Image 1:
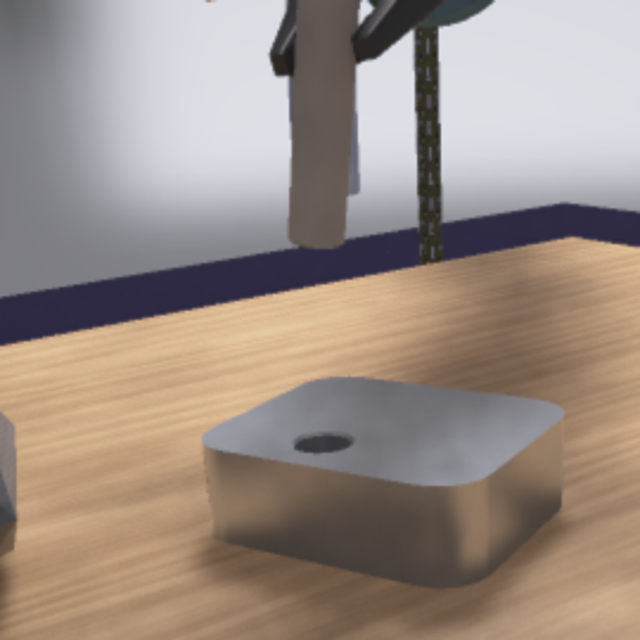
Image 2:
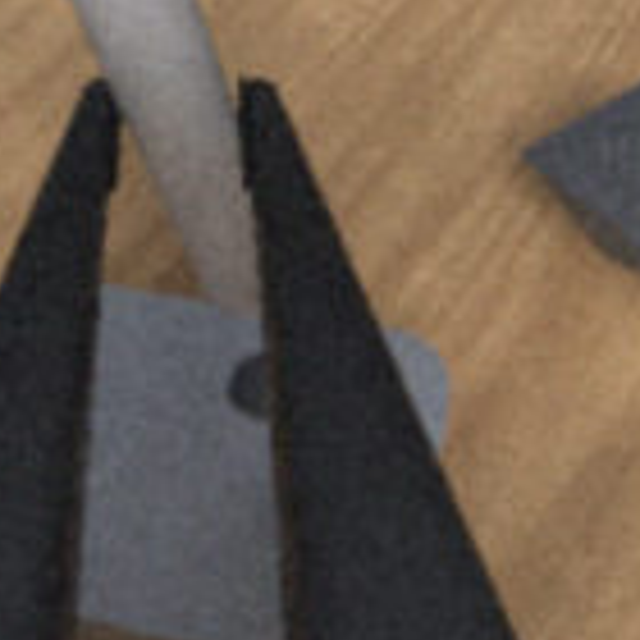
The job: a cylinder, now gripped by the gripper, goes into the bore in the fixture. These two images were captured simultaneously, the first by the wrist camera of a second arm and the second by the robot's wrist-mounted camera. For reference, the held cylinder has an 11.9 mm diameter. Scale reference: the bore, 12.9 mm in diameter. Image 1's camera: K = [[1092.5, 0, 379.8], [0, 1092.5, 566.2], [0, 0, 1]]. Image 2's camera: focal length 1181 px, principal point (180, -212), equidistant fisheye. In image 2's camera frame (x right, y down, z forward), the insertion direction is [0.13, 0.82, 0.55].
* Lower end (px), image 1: (316, 243)
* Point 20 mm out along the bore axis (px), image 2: (258, 324)
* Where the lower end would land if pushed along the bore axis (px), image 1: (329, 433)
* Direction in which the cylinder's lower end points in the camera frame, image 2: [0.25, 0.80, 0.54]
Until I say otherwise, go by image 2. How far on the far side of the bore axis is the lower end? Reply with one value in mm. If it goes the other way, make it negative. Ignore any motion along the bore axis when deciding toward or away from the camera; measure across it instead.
-5.8
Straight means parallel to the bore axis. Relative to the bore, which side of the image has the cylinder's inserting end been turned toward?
Right
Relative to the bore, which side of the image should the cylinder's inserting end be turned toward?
Left
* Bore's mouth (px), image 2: (268, 382)
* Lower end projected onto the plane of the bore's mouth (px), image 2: (271, 413)
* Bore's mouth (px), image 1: (322, 442)
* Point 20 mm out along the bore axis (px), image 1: (316, 353)
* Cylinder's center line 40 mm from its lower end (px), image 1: (327, 31)
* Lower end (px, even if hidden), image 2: (250, 280)
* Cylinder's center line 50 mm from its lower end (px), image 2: (146, 30)
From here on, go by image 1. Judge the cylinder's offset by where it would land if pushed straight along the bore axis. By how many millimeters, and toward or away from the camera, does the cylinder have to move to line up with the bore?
5.6 mm toward the camera.
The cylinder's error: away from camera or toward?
Away from the camera.
